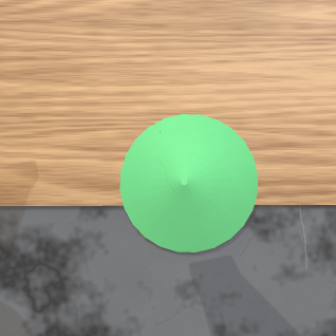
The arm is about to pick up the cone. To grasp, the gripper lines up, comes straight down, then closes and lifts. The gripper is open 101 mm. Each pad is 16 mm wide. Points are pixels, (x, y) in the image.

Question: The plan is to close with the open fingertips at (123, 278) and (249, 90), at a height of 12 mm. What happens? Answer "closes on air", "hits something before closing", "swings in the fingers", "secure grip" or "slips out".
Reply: slips out
